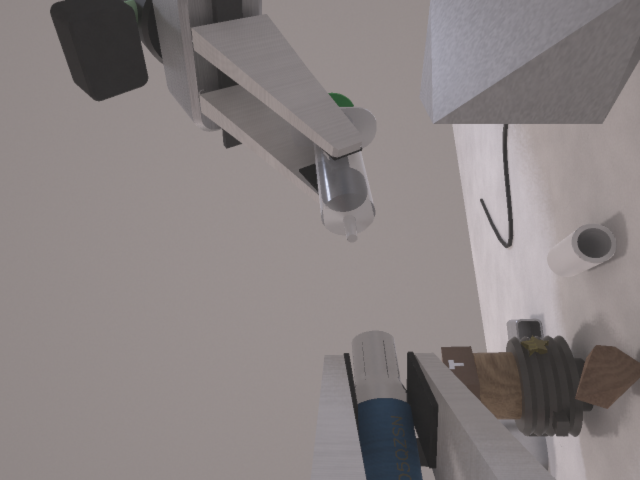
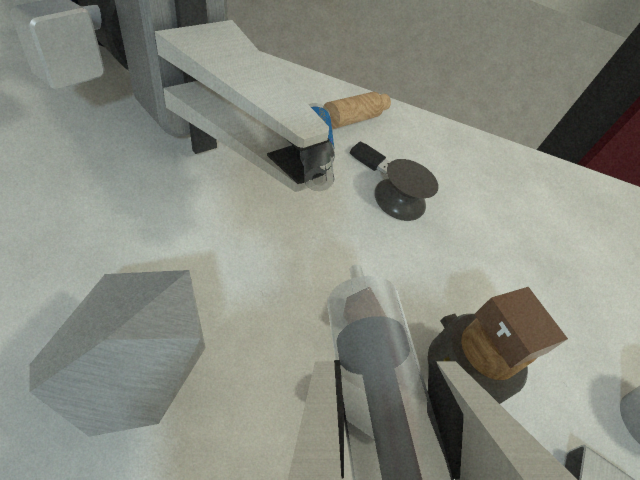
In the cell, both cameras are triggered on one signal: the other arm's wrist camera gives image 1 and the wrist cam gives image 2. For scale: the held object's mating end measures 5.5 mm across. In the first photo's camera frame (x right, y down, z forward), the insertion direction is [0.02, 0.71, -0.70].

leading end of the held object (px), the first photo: (352, 238)
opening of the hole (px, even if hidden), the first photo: (372, 342)
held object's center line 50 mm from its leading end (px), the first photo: (340, 169)
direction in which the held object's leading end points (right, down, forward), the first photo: [0.06, 0.68, -0.73]
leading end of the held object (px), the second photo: (355, 268)
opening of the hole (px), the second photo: (319, 179)
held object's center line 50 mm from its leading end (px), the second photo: (383, 396)
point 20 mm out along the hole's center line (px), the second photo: (321, 208)
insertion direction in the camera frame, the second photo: [-0.05, -0.69, 0.72]
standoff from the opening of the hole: 0.0556 m
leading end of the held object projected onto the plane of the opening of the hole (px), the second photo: (342, 176)
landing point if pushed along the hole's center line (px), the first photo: (364, 359)
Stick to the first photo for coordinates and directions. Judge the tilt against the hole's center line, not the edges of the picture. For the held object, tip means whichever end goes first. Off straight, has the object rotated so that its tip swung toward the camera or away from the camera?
Toward the camera
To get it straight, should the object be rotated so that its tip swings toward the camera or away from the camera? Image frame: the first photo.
Away from the camera
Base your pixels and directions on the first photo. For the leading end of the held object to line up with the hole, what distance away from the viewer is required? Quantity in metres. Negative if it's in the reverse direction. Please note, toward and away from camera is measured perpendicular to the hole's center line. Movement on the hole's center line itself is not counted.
-0.0099
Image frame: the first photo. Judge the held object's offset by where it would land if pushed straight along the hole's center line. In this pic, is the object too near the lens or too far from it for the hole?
Too far
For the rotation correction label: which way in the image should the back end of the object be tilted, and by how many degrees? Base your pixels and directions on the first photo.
Right, 3°
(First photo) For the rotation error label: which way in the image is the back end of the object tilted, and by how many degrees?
Left, 3°
